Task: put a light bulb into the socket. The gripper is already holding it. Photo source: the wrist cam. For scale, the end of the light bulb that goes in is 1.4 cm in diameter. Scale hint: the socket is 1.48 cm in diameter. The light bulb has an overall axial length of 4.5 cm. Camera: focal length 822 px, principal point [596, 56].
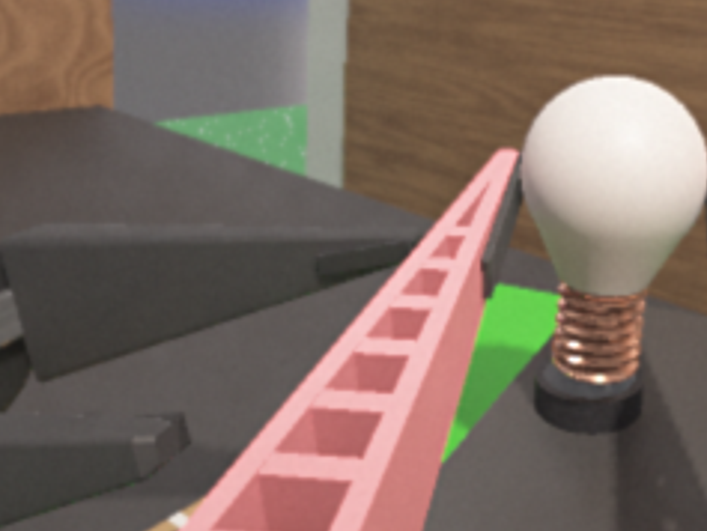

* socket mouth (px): [589, 374]
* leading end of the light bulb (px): [594, 363]
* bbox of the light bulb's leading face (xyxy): [551, 344, 636, 385]
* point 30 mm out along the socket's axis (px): [599, 197]
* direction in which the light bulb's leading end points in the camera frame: [-0.10, 0.99, 0.10]
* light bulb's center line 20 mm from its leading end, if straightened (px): [601, 240]
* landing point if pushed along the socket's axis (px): [592, 393]
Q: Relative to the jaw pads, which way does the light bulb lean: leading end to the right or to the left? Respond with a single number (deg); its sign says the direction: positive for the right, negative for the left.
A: -4
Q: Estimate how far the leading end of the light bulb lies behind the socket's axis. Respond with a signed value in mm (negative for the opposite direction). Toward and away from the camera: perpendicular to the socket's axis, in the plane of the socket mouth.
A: -6.0
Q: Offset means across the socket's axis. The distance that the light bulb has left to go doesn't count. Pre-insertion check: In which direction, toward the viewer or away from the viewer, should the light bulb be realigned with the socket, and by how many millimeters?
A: Away from the viewer, 6.0 mm
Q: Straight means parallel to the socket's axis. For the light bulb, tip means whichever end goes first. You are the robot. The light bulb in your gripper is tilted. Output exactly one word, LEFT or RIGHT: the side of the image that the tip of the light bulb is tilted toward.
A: LEFT
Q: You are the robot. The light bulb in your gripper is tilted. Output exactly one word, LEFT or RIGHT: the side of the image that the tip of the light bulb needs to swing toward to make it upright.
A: RIGHT
